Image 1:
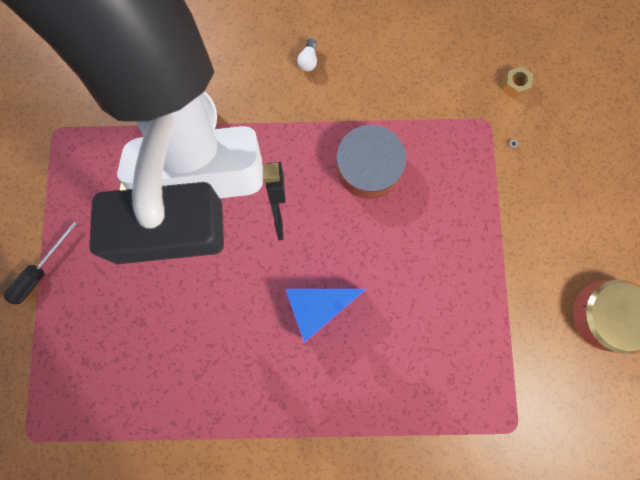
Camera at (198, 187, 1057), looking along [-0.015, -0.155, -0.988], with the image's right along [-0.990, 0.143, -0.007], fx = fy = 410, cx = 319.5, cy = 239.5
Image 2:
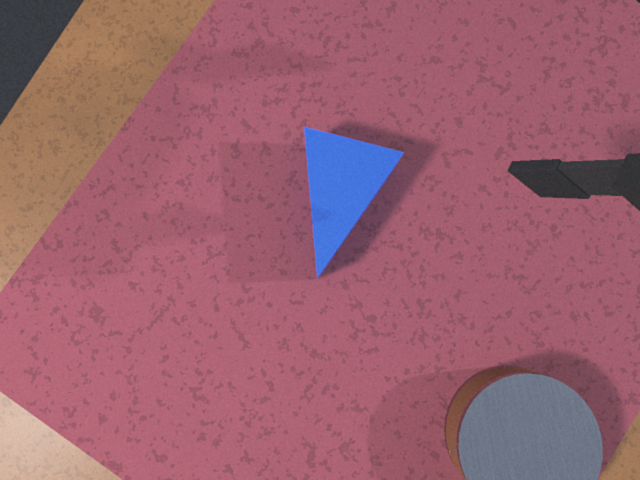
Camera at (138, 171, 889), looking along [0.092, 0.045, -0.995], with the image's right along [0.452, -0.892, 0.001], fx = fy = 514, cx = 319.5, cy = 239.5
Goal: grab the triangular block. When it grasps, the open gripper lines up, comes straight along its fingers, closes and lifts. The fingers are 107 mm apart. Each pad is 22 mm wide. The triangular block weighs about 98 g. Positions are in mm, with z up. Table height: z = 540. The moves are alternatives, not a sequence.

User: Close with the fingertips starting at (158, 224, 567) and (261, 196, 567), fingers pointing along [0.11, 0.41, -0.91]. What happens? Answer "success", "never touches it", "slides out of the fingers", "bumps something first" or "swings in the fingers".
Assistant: slides out of the fingers

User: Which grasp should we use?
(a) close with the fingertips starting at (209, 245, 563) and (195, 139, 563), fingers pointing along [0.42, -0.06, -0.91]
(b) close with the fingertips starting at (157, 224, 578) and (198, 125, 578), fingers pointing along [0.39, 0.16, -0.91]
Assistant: (a)

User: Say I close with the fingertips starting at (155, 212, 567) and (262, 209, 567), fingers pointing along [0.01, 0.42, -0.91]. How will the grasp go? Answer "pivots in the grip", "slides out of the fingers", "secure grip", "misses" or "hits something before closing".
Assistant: slides out of the fingers

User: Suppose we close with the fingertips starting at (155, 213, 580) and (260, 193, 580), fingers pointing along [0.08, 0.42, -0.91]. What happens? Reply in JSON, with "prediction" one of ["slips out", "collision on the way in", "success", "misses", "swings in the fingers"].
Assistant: {"prediction": "slips out"}

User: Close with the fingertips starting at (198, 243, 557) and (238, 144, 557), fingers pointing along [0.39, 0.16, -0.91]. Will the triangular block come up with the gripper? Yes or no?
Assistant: Yes

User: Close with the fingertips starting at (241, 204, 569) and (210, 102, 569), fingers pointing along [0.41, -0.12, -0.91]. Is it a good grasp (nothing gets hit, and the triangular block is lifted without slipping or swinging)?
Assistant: No.

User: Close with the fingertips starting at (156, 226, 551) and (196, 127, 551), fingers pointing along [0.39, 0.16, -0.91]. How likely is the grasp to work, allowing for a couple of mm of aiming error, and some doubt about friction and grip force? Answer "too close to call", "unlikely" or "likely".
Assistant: likely

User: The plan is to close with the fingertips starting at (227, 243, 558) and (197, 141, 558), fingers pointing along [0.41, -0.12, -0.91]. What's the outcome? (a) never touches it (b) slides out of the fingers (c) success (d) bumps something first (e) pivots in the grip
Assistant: c

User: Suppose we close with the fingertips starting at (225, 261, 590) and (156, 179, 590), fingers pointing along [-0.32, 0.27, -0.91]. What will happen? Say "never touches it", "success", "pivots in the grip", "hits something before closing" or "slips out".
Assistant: never touches it

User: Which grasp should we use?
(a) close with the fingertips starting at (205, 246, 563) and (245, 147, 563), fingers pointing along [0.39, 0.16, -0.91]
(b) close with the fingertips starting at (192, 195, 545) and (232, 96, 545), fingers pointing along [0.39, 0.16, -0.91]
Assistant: (a)
